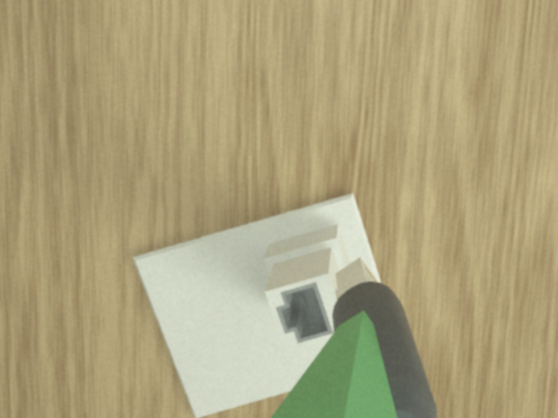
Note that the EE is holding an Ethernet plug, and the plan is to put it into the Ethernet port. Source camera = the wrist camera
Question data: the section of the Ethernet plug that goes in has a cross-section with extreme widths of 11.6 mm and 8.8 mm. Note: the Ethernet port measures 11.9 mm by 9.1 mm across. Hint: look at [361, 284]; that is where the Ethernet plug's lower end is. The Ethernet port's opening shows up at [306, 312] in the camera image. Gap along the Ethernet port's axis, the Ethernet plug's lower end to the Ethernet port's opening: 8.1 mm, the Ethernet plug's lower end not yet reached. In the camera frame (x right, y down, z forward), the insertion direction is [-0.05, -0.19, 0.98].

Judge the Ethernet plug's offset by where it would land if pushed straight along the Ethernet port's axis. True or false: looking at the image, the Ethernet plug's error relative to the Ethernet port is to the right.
True
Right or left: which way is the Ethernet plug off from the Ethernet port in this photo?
It's off to the right.
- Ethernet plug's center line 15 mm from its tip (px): [368, 314]
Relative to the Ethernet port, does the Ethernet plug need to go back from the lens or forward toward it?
Back from the lens, 12 mm.
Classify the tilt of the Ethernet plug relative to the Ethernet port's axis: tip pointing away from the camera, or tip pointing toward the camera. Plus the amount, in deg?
away, 1.8°
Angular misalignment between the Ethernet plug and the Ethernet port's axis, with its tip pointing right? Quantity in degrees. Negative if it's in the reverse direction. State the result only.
-5.5
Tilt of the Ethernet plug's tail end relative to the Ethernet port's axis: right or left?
right
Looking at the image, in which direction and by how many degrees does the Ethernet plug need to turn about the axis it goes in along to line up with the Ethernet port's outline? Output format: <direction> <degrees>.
clockwise 16.6
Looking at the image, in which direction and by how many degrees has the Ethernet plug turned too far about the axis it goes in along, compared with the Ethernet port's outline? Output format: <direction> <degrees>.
counterclockwise 16.6
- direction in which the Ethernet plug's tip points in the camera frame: [-0.15, -0.17, 0.97]
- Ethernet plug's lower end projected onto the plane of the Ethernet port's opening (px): [361, 269]
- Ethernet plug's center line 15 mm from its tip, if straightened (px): [361, 316]
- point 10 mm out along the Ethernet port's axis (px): [303, 334]
